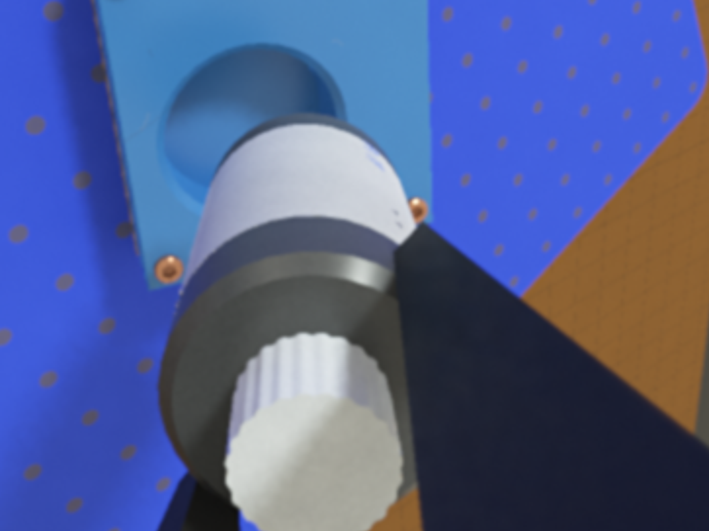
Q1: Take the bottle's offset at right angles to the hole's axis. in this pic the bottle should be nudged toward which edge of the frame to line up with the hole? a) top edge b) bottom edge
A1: b
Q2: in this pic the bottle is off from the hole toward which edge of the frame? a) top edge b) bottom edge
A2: a
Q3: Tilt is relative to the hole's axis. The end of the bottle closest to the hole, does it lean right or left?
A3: It leans right.
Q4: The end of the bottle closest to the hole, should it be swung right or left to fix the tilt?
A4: It should be swung left.
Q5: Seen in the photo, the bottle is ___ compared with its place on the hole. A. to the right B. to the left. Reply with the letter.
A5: A
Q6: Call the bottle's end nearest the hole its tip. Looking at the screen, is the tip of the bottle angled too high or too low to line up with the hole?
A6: Too low
